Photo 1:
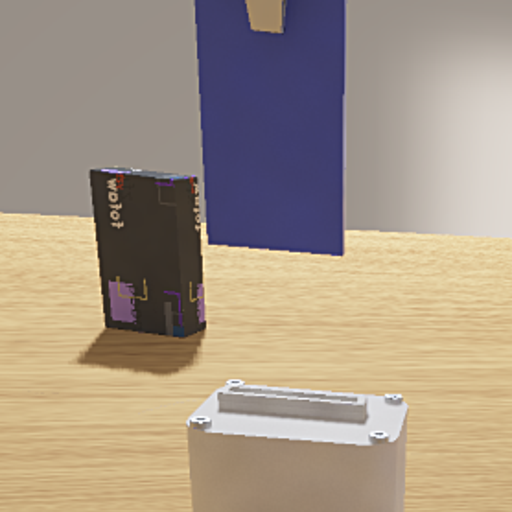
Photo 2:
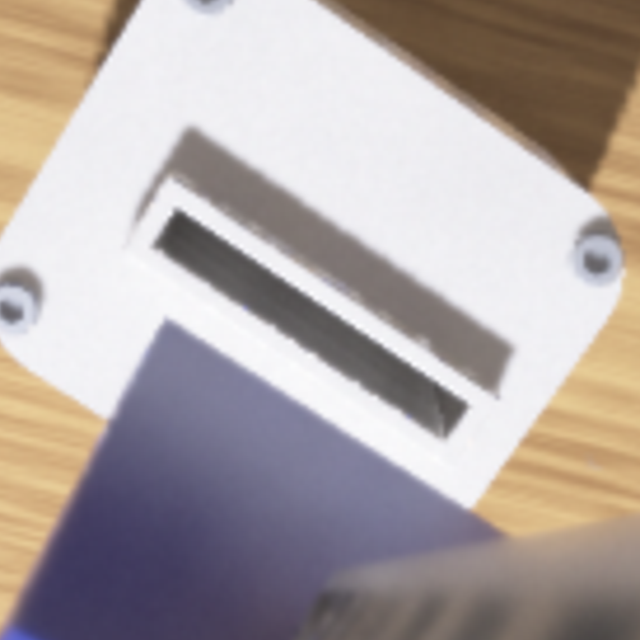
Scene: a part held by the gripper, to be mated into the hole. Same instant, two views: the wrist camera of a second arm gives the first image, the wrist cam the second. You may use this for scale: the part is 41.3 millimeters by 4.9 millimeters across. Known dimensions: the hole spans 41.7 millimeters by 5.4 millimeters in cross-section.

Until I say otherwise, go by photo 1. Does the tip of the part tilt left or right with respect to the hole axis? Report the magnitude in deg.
0 degrees

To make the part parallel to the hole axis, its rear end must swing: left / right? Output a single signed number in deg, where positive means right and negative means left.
0

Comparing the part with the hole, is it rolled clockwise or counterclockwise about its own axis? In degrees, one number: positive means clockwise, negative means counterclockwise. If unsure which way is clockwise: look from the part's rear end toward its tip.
-1

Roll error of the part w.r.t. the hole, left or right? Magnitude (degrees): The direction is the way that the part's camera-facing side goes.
1 degree right

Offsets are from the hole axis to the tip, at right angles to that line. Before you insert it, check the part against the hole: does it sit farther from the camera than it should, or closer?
Farther

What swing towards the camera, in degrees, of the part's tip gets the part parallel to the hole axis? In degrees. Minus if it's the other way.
-1

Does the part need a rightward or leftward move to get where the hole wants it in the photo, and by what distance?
Rightward, 4 mm

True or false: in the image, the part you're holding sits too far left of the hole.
True
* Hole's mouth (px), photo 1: (293, 394)
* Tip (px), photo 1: (277, 249)
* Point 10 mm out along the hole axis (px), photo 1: (293, 364)
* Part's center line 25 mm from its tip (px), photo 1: (275, 161)
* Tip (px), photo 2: (336, 454)
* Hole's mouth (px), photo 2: (313, 326)
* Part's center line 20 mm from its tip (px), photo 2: (333, 517)
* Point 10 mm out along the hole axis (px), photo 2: (311, 343)
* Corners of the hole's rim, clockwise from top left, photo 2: (175, 206), (471, 404), (445, 441), (151, 245)
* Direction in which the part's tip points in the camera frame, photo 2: [0.02, -0.35, 0.94]
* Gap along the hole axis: 4.5 cm
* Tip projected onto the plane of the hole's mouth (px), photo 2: (339, 357)
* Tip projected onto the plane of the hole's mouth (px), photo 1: (280, 392)
